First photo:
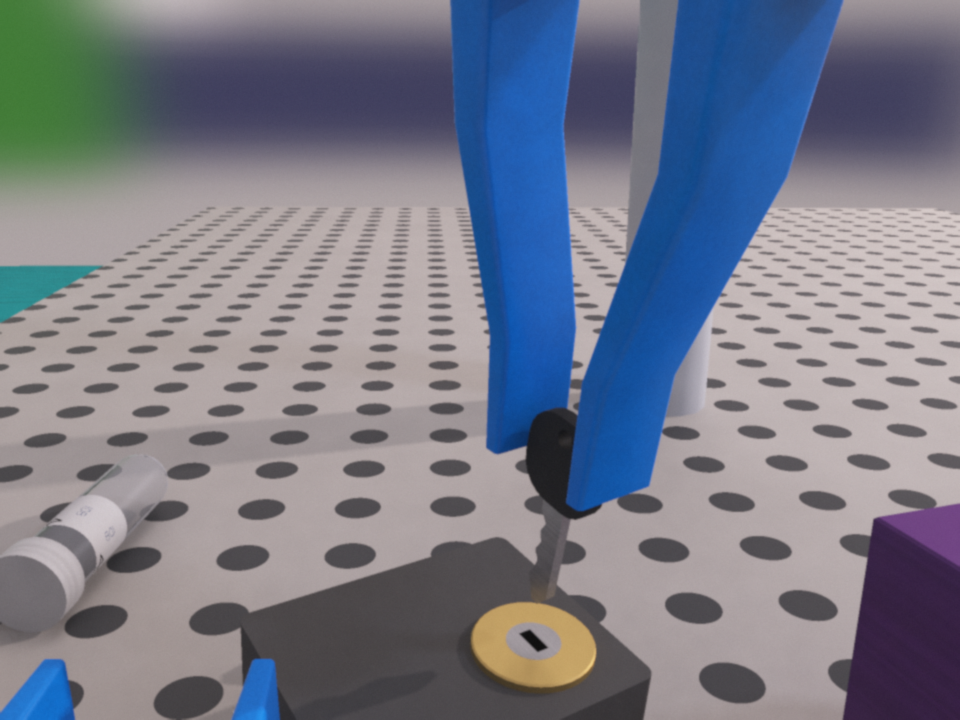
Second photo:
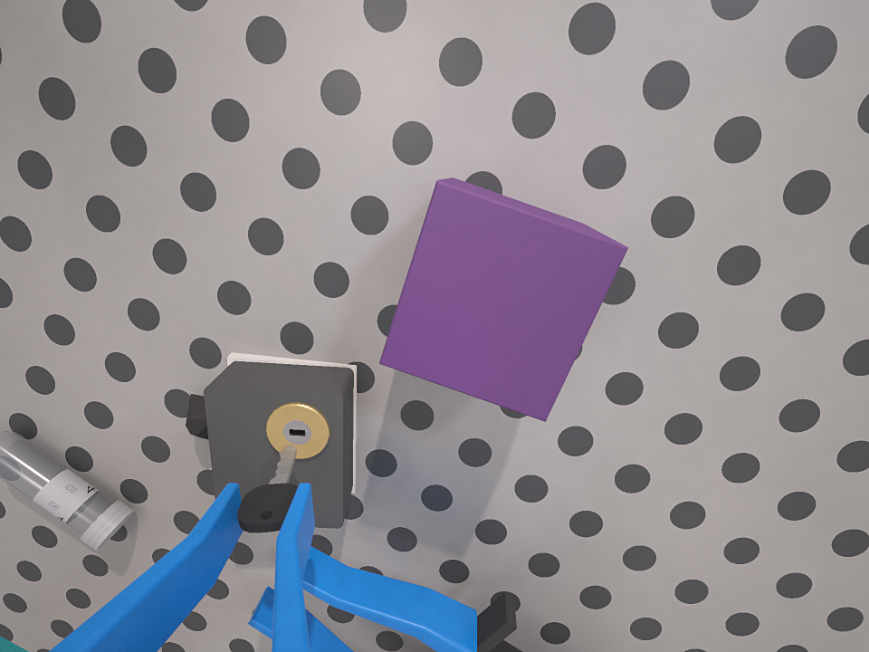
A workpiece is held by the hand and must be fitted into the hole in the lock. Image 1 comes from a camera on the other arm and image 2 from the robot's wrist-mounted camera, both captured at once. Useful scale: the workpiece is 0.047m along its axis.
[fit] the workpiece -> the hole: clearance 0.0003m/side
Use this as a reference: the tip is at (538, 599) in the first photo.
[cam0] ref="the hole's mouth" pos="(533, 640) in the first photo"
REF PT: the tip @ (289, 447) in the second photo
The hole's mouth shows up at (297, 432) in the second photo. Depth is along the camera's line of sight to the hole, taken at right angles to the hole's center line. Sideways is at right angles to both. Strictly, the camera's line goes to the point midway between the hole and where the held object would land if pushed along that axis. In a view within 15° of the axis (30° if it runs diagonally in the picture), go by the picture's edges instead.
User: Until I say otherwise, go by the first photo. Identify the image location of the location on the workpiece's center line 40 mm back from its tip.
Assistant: (569, 447)
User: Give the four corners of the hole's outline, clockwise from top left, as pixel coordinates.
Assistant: (518, 633), (529, 629), (548, 648), (537, 652)
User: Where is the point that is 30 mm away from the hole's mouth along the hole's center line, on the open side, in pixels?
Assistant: (546, 526)
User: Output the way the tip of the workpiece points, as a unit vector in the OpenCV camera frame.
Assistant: [-0.12, 0.88, 0.46]
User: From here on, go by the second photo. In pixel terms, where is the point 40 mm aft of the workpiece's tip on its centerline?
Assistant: (268, 514)
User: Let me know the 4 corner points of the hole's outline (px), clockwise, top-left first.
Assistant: (289, 429), (305, 430), (305, 436), (289, 435)
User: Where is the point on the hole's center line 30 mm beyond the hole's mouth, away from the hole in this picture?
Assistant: (275, 474)
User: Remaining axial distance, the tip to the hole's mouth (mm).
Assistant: 11.3 mm
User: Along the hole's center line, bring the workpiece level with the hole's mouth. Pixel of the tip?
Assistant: (297, 432)
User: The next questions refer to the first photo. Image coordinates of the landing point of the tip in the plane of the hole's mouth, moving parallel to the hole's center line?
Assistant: (533, 640)
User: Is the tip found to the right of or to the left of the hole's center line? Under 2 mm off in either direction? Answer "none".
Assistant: none
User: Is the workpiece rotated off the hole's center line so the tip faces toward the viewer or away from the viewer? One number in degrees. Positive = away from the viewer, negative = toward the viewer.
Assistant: +5
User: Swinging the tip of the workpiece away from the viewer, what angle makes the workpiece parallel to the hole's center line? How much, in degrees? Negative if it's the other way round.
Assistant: -5
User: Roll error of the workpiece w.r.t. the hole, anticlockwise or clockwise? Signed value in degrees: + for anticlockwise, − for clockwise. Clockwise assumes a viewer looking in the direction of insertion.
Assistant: +4
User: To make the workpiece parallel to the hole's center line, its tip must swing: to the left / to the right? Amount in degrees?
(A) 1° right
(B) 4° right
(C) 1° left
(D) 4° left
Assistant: B
